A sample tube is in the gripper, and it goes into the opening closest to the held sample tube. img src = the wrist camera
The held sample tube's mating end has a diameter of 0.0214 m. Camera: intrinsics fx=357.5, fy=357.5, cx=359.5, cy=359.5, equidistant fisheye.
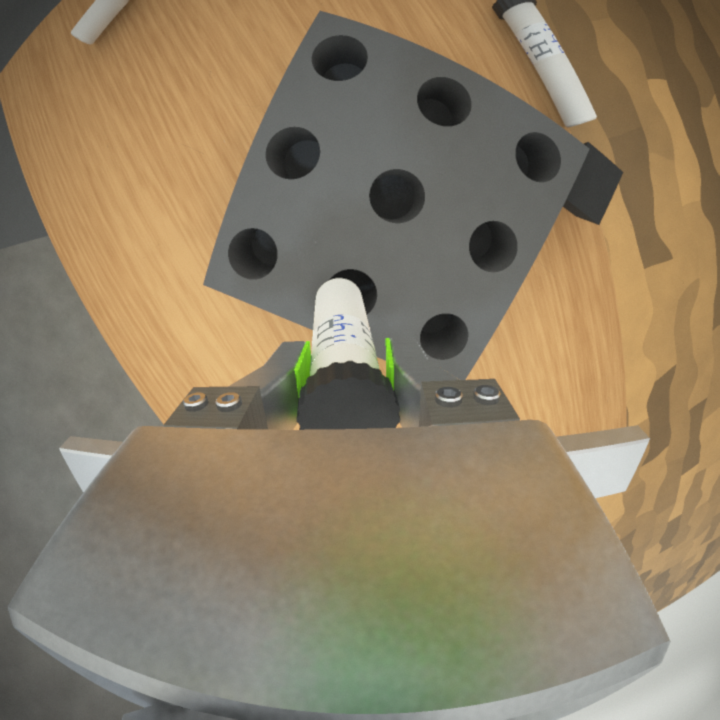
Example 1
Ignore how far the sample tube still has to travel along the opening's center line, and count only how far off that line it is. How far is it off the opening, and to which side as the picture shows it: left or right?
5.0 mm to the left
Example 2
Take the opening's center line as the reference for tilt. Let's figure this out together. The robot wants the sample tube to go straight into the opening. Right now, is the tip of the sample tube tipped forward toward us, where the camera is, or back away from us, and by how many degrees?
Forward toward us, 4 degrees.
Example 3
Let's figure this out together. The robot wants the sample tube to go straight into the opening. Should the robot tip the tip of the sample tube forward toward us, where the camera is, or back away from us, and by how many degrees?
Back away from us, 4 degrees.
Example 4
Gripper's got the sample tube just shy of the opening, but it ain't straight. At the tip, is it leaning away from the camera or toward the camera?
Toward
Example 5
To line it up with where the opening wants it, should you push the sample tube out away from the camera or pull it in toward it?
Pull in
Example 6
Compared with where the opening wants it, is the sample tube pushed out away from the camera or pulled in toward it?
Pushed out
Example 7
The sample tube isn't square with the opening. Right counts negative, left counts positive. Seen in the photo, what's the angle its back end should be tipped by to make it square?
7°
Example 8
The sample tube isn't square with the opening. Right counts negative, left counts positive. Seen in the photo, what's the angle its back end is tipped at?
-7°
